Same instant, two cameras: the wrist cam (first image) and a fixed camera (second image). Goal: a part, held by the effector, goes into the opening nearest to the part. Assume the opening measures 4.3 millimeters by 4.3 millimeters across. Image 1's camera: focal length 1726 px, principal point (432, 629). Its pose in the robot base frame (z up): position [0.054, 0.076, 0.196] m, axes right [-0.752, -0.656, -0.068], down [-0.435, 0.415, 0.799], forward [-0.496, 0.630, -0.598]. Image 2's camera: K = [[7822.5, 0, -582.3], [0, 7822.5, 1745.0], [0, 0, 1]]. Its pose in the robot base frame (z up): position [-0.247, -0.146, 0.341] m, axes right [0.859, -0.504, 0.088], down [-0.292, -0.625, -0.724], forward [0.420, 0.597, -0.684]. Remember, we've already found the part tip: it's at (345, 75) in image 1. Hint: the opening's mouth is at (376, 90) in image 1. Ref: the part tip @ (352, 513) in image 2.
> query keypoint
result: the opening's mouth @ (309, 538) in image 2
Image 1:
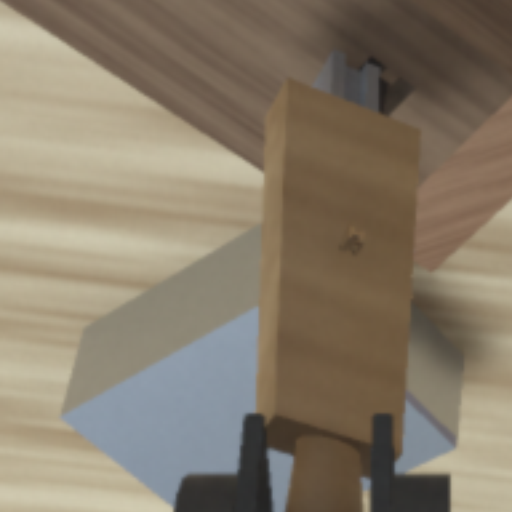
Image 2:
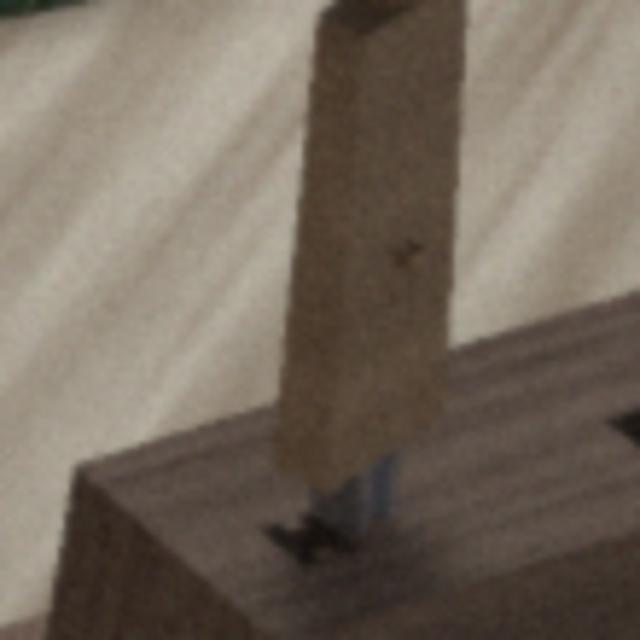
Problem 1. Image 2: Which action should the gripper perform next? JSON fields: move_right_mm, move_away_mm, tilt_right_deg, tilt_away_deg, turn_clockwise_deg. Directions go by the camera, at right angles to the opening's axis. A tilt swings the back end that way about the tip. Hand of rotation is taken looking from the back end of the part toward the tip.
{"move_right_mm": -2.2, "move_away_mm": -1.9, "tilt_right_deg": 6, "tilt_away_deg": 3, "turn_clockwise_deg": 11}
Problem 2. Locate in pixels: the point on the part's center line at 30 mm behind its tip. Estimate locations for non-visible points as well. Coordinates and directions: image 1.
(331, 386)
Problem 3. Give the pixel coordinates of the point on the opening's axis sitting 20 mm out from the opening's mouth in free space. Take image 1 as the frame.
(351, 266)
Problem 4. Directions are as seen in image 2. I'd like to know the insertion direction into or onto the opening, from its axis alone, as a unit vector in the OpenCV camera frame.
[-0.09, 0.72, 0.68]
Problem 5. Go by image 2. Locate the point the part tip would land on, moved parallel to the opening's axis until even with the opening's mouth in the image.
(349, 527)
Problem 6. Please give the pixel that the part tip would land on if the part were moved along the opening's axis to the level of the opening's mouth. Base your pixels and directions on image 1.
(347, 67)
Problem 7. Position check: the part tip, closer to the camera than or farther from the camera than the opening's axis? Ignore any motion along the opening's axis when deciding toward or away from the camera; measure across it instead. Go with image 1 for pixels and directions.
closer
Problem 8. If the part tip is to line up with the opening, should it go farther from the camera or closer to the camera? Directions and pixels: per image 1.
farther
